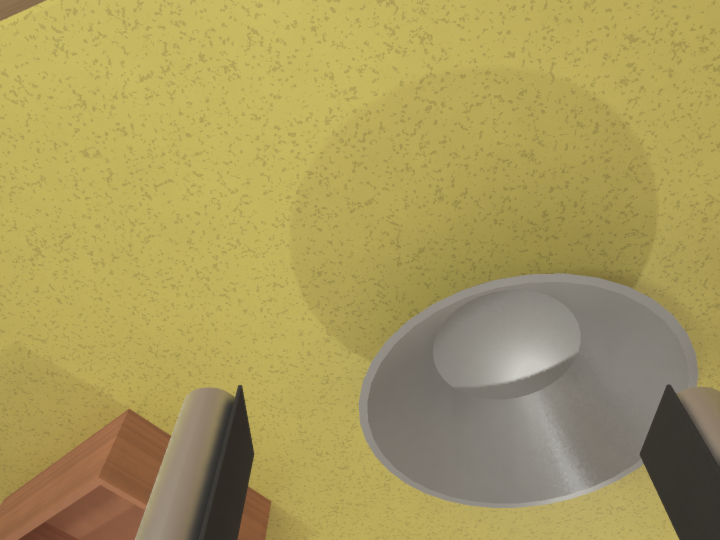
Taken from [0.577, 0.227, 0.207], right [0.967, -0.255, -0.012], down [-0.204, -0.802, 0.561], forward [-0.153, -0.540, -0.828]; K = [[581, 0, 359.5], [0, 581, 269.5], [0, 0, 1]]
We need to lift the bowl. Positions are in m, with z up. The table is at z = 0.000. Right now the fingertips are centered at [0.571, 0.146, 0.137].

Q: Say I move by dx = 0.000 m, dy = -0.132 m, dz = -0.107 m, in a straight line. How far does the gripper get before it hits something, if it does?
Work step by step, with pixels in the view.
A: Path of the gripper's tip: [449, 420] to [471, 431]
Height above the table: 0.137 m to 0.030 m
After 0.154 m, a finger hits the bowl at [377, 443].
Answer: About 0.154 m
